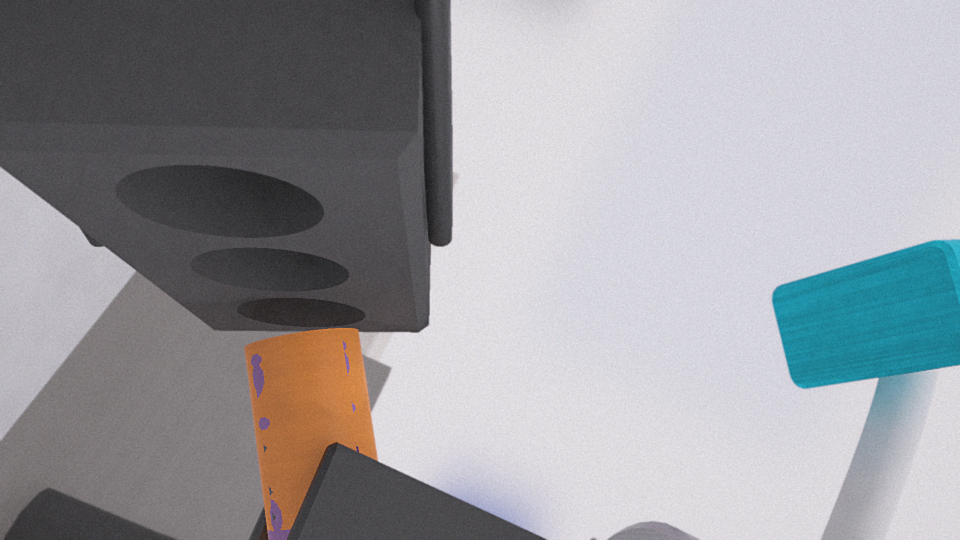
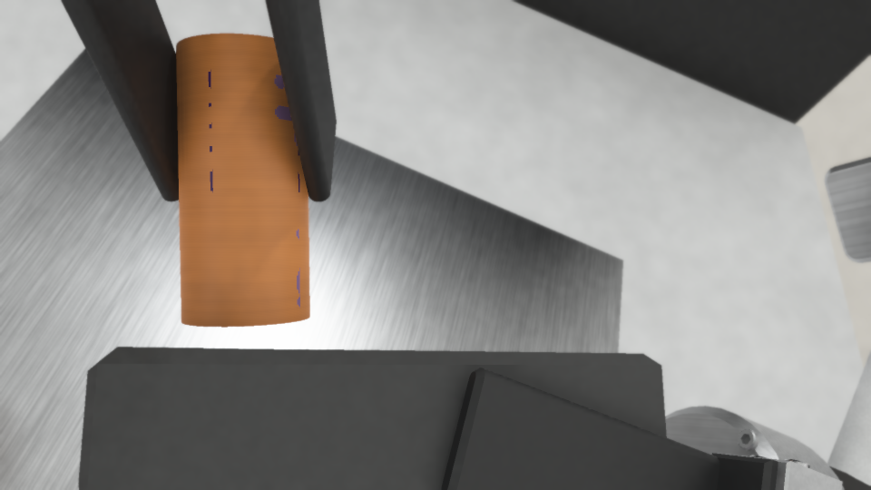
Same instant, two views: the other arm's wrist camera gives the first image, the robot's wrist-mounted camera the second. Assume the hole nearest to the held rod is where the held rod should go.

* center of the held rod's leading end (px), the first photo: (302,339)
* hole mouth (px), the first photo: (302,313)
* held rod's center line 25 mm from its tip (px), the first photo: (319,460)
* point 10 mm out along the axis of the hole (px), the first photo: (299,359)
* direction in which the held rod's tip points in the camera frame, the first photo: [-0.18, -0.97, 0.17]
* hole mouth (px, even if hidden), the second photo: (219,354)
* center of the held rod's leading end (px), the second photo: (247,319)
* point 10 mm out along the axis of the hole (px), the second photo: (222,300)
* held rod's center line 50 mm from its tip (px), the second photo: (242,52)
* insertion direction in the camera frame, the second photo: [0.01, 0.98, -0.19]
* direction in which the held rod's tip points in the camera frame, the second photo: [0.01, 1.00, 0.02]
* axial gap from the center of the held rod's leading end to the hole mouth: 7 mm
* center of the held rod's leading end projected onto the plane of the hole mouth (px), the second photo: (245,354)
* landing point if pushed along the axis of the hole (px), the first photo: (304,308)
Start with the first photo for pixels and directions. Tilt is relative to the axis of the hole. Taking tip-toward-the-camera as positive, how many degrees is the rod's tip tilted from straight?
4 degrees
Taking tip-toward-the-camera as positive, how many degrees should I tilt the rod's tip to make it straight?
-4 degrees
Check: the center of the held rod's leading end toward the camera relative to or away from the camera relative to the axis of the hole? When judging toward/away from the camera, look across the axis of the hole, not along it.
toward
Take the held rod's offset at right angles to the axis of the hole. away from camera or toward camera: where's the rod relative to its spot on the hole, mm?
toward camera, 5 mm
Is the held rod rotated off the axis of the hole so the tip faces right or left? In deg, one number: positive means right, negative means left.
-11
